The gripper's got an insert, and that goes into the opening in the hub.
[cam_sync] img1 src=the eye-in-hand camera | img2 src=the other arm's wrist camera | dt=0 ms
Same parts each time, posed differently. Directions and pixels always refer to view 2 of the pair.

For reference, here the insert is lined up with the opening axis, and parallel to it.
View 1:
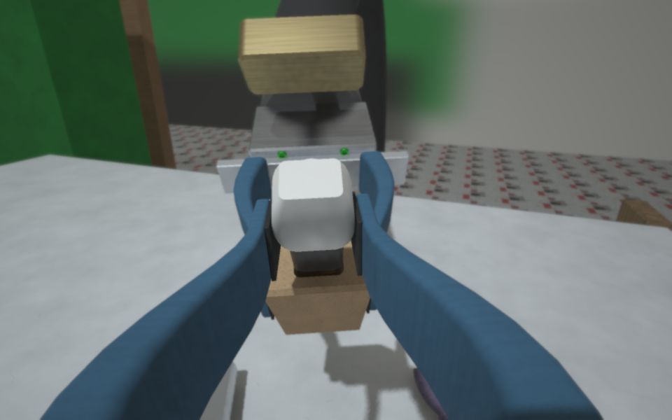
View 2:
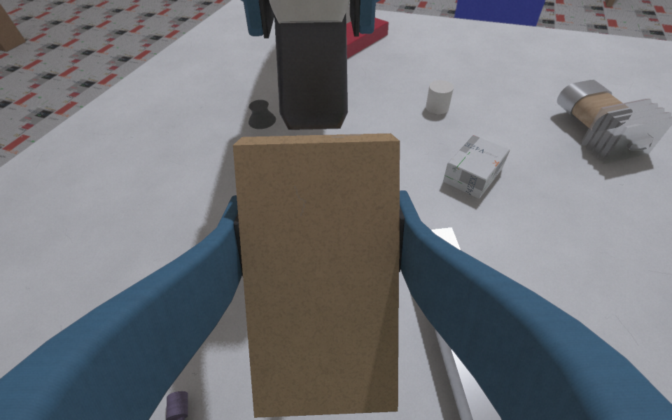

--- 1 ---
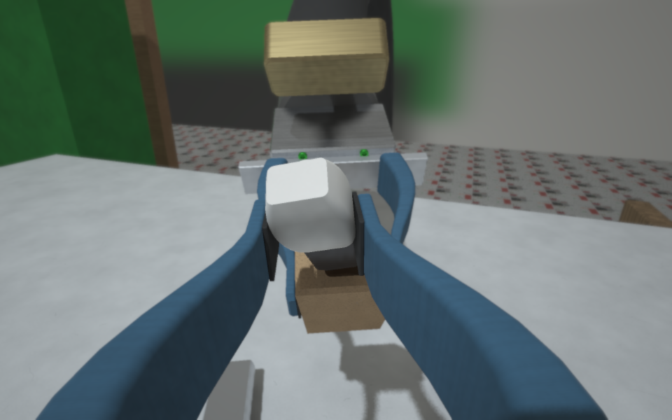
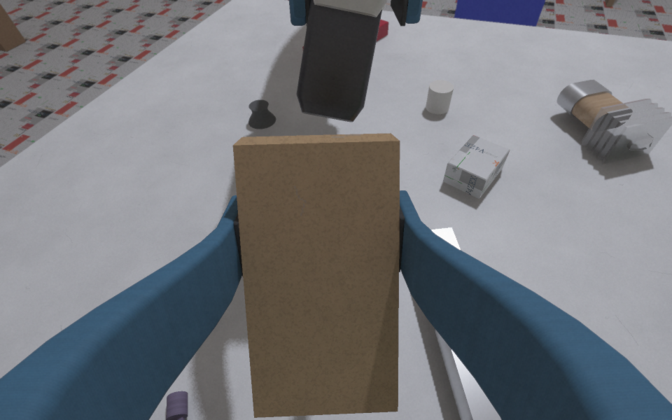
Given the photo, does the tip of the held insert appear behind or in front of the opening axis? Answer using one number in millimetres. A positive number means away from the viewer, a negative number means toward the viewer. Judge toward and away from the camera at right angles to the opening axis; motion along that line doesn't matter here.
0.1
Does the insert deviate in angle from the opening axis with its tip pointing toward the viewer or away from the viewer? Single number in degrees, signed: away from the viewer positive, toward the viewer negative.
-0.1
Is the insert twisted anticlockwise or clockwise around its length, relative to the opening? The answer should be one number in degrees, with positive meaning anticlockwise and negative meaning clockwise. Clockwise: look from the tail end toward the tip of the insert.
0.1
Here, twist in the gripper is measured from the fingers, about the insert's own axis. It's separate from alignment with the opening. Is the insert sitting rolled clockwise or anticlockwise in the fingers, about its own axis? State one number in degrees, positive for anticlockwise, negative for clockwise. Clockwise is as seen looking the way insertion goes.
0.0
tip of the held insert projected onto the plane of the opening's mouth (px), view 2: [328, 135]

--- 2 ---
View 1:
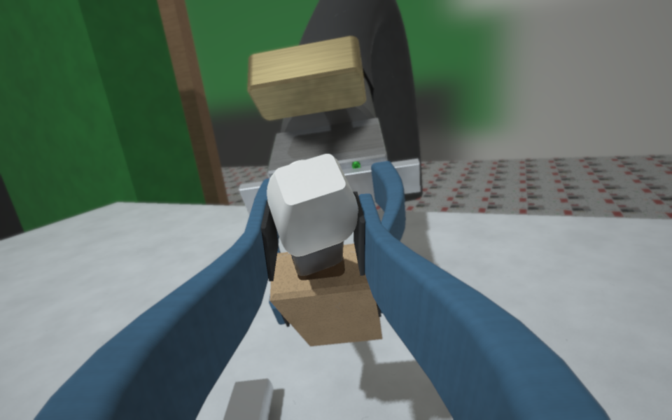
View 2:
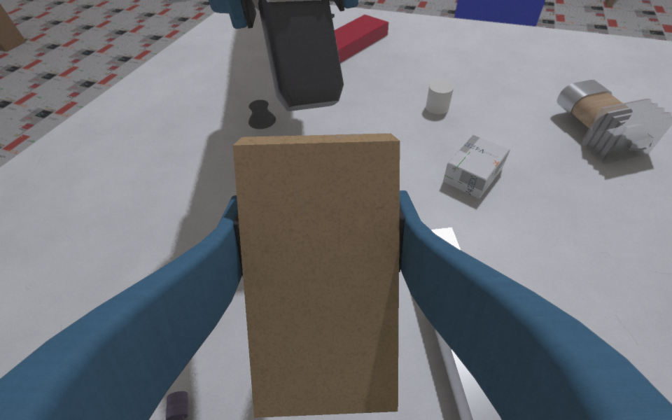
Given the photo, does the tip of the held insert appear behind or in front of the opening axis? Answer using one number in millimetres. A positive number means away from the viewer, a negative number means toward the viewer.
1.6
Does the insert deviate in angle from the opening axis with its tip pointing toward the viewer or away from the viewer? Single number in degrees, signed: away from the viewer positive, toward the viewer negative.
-5.4
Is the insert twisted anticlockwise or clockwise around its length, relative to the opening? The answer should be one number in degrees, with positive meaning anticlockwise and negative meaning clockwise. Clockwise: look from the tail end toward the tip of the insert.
17.0
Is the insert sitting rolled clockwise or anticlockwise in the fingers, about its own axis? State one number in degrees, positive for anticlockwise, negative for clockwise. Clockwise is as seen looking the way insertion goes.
17.0
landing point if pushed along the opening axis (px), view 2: [313, 135]

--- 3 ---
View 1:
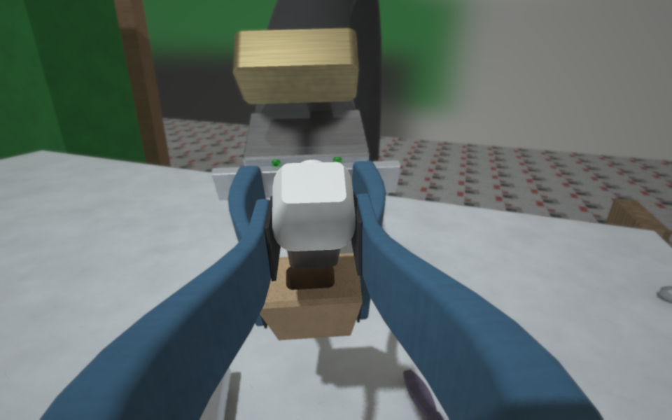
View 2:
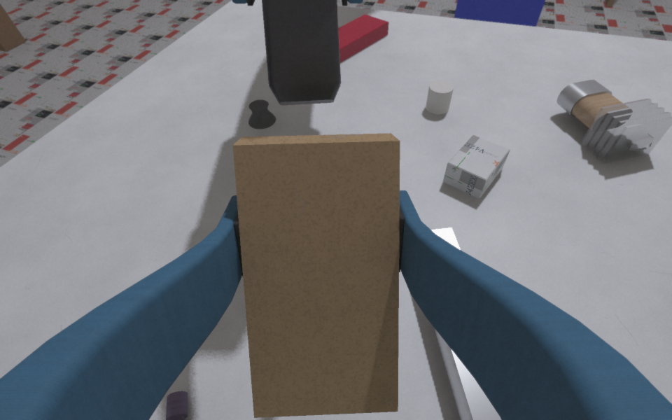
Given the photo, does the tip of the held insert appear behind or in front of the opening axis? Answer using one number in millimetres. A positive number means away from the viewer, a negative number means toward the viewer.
-3.5
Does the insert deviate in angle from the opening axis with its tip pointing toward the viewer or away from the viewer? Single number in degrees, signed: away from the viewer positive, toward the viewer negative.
-1.5
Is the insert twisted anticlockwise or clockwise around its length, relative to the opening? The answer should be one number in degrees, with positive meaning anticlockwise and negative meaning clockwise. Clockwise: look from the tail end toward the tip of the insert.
0.0
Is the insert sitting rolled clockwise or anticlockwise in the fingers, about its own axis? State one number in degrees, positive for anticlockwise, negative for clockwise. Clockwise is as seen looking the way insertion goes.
0.0
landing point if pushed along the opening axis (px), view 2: [307, 135]

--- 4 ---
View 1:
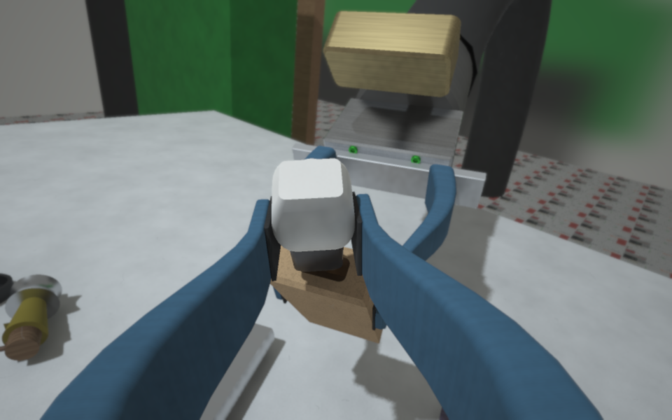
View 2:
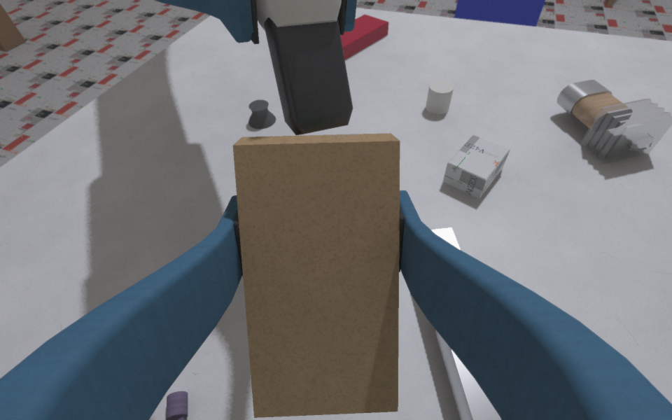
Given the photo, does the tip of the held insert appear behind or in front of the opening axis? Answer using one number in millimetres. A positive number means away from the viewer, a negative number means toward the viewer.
0.0
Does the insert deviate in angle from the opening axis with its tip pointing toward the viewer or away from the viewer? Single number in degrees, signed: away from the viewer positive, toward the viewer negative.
2.5
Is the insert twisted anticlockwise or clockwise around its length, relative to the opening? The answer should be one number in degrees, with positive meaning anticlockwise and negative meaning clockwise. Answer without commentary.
22.0
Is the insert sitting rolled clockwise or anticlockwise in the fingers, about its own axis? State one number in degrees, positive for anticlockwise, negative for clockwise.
0.0
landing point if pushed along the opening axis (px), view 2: [322, 135]

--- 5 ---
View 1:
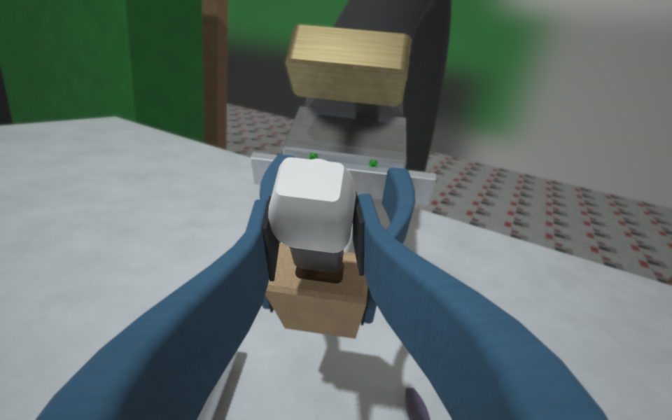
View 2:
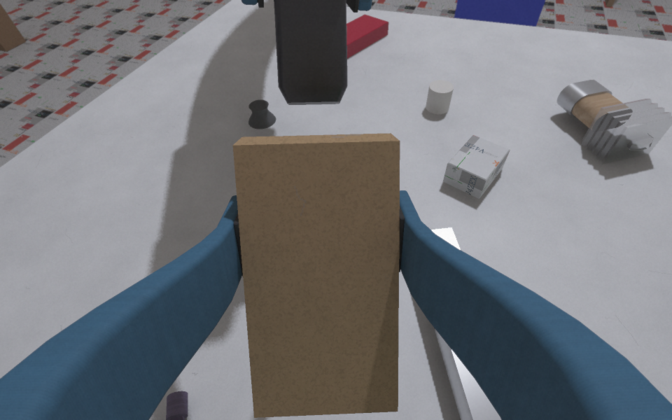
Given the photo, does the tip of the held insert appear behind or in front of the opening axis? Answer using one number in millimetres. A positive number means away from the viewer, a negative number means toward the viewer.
0.1
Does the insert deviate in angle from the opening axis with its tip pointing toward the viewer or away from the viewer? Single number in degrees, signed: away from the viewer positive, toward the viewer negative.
-0.1
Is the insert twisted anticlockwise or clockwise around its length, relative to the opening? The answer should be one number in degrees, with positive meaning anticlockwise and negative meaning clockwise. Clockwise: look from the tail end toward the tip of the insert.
0.0
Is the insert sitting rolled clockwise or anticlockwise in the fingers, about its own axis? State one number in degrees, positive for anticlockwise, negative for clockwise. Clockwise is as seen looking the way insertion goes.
-11.8
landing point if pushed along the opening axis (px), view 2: [315, 135]
